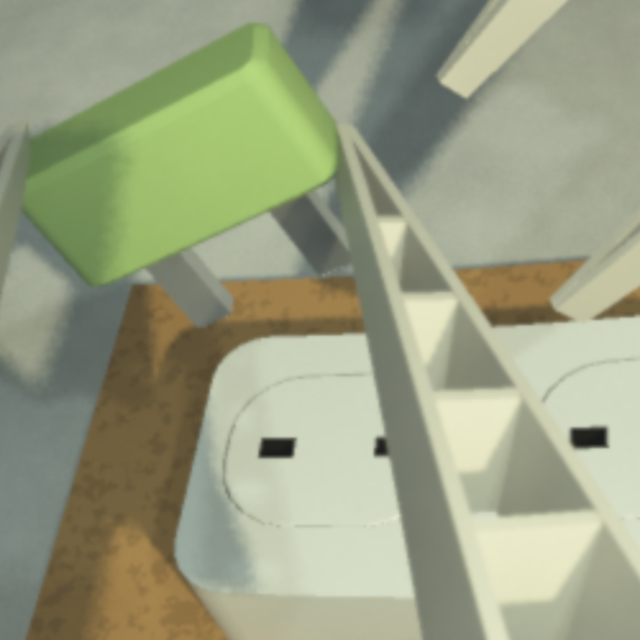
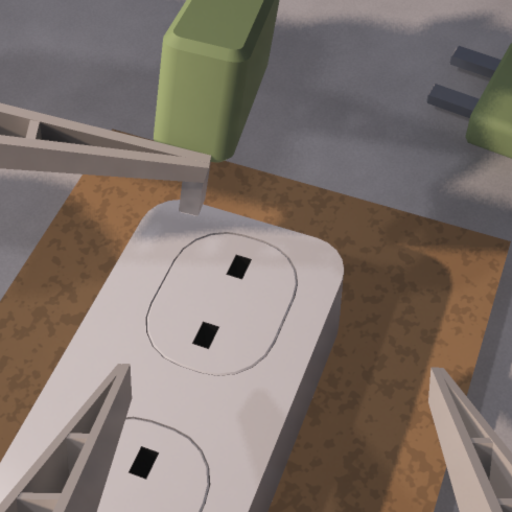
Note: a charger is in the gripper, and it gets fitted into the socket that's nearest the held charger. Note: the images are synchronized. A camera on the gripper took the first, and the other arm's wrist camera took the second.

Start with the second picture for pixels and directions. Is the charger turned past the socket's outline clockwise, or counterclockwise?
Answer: counterclockwise
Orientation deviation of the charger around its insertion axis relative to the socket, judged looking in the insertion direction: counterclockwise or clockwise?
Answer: counterclockwise
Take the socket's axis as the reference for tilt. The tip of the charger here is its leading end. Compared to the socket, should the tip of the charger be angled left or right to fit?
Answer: Right.
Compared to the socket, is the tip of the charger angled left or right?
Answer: Left.
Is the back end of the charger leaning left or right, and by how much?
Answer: Right, 13°
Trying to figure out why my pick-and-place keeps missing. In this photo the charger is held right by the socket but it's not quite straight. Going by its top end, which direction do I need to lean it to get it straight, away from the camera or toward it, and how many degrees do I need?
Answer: Toward the camera, 15°
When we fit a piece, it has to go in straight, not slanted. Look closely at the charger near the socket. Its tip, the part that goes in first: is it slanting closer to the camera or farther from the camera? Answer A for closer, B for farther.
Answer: A
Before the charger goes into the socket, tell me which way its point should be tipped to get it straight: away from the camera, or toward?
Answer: Away
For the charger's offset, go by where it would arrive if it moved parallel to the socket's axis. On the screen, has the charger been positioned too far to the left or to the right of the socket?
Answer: It has been positioned too far to the left.
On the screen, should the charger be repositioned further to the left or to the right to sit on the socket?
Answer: It should be repositioned further to the right.
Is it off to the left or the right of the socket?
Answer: left
